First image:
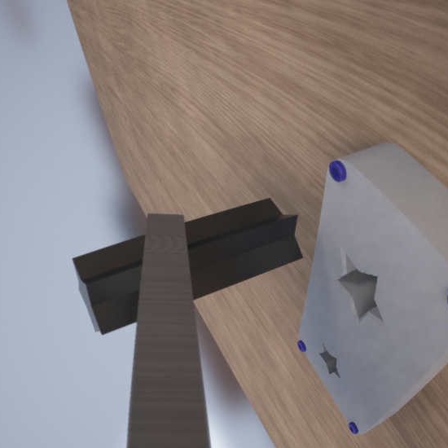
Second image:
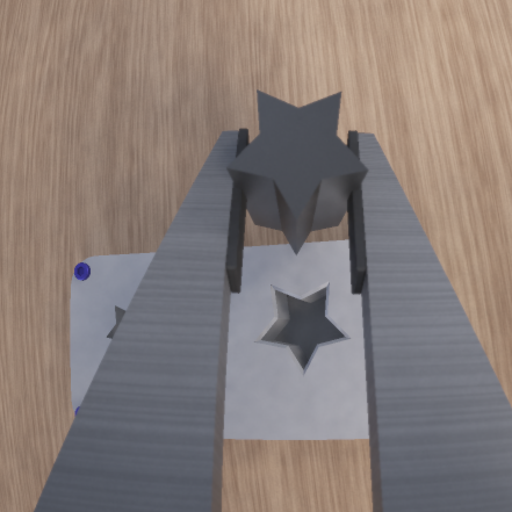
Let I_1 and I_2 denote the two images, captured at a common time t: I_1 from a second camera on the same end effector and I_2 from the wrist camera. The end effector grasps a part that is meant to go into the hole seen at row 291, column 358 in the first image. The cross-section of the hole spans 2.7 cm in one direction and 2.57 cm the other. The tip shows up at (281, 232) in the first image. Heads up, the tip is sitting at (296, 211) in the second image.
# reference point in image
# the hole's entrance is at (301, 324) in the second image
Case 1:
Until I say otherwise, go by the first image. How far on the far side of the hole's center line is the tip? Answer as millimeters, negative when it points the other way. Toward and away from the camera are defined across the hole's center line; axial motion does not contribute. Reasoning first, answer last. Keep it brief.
The first image: tip at (281, 232), hole at (358, 291)
The second image: tip at (296, 211), hole at (301, 324)
Let g be the gap along the axis, d the offset away from the first image's camera, and s the offset downward in the first image
s ≈ -29.9 mm
In the first image it looks 14.3 mm out along the axis: 0.88 g + 0.47 d + 0.06 s = 14.3
In the second image it looks 6.3 mm out along the axis: 0.22 g + 0.92 d + 0.31 s = 6.3
Solving: g = 10.6 mm, d = 14.4 mm
So: 14.4

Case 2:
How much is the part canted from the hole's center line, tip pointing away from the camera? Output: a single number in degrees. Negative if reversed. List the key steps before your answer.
If it were straight, the part would be seen about 68° from end-on
It's seen about 55° from end-on
Its back end leans 68 - 55 = 13° closer to the camera, so its tip points farther from the camera
So: 13

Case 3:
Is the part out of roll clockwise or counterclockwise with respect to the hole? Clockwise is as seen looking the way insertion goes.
clockwise

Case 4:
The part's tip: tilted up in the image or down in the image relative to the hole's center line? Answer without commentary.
down
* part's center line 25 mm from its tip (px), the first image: (223, 252)
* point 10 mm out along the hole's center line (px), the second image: (293, 323)
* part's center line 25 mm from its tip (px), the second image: (297, 196)
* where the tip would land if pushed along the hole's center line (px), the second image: (304, 219)
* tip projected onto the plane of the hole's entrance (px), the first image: (305, 222)

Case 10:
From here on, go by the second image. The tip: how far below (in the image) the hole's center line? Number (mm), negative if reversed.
-33.2
